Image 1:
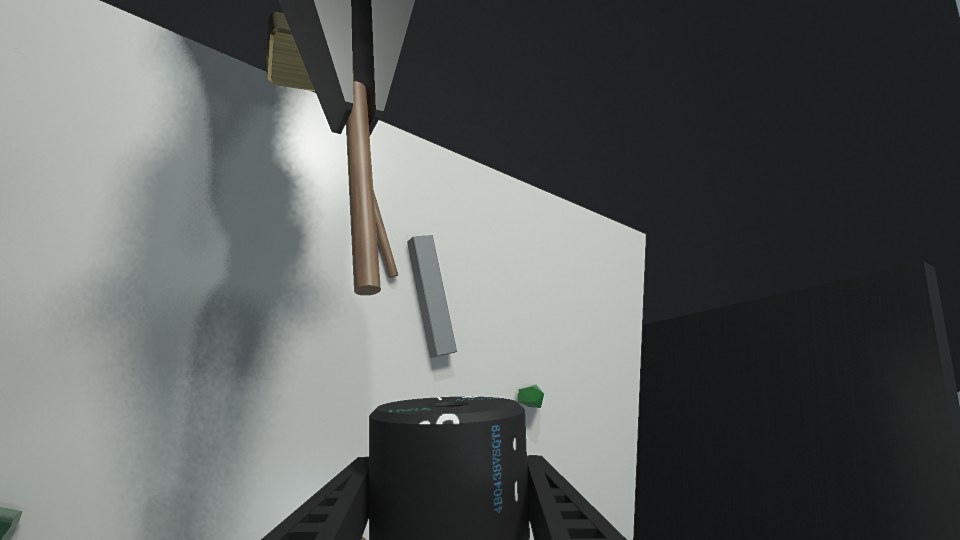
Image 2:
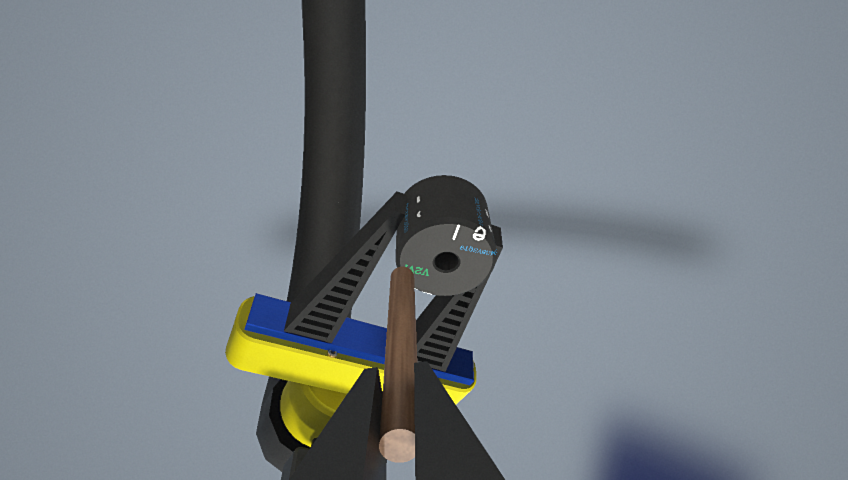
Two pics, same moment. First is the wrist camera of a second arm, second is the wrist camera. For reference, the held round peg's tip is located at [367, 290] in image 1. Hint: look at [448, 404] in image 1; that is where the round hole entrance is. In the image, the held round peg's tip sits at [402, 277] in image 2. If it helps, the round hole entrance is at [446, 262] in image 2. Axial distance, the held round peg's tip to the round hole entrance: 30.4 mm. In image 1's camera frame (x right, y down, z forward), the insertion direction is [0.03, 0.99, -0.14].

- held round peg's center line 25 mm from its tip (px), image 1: [362, 214]
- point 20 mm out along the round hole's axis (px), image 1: [446, 324]
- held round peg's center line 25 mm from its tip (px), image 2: [401, 315]
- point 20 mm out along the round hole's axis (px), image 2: [449, 299]
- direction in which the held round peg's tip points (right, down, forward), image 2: [-0.04, -0.33, 0.94]
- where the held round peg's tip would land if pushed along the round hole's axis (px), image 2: [403, 220]
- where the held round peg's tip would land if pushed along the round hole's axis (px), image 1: [367, 401]
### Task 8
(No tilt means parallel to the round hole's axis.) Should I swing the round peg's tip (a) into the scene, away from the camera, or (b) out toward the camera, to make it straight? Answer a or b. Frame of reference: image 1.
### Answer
a
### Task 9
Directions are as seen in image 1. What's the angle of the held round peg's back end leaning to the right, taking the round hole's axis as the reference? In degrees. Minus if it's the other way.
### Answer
-5
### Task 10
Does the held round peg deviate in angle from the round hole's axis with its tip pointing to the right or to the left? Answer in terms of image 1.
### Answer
right
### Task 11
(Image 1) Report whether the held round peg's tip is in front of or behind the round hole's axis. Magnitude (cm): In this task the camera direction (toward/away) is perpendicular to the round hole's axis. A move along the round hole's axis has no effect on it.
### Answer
1.4 cm behind
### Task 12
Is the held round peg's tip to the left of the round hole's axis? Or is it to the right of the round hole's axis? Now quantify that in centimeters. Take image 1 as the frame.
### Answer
2.1 cm left
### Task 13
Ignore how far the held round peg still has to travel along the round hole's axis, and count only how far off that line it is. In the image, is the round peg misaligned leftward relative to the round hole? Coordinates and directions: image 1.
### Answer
Yes
